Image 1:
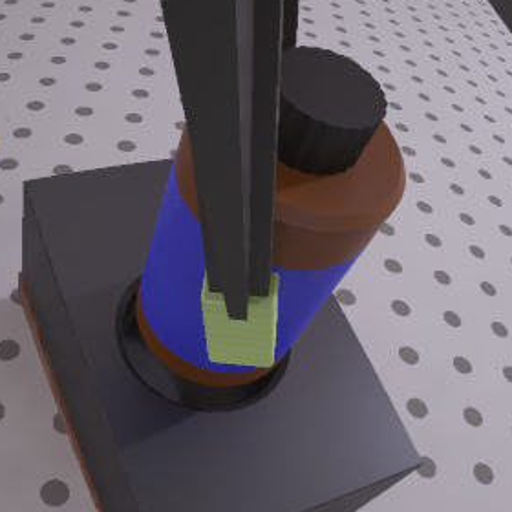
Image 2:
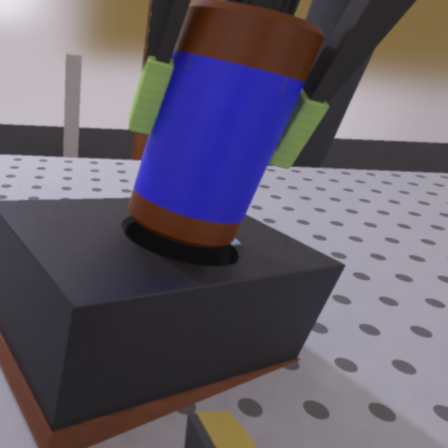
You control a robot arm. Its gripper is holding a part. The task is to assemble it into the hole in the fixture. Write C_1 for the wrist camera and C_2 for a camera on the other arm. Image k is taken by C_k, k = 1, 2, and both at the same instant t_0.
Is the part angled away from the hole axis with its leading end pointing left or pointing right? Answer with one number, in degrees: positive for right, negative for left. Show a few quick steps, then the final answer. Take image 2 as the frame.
Leading end at (178, 225)
50 mm back along its center line: (229, 86)
If it were straight, that would be at (219, 84)
The difference has a component of 10.9 px right
At about 3.12 px/mm, that's 10.9 / 3.12 = 3.5 mm
Its rear end leans asin(3.5 / 50) = 4° that way, so its leading end points left
=> -4

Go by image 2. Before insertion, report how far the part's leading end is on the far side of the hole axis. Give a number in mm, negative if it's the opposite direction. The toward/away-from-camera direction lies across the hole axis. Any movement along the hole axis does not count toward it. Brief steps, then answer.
Image 2: leading end at (178, 225), hole at (182, 236)
Image 1: leading end at (213, 316), hole at (205, 330)
Let g be the gap along the axis, d the offset away from image 2's camera, and s the offset to the right in image 2
s ≈ -2.5 mm
In image 2 it looks 3.9 mm out along the axis: 0.94 g + 0.35 d = 3.9
In image 1 it looks 0.6 mm across the axis (right is positive): 1.0 d - 0.05 s = 0.6
Solving: g = 4.0 mm, d = 0.5 mm
=> 0.5
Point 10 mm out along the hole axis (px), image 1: (214, 310)
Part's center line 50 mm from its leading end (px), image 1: (271, 199)
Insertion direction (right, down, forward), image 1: [-0.29, 0.41, 0.87]
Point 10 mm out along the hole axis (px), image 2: (189, 212)
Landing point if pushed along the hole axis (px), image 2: (176, 234)
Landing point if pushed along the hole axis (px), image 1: (210, 324)
